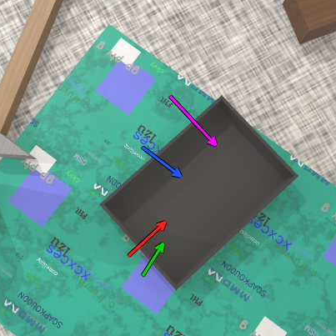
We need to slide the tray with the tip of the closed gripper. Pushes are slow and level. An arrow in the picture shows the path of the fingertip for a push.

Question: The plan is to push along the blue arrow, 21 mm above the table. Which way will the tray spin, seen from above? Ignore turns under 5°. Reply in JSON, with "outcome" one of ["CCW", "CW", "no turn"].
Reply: {"outcome": "no turn"}
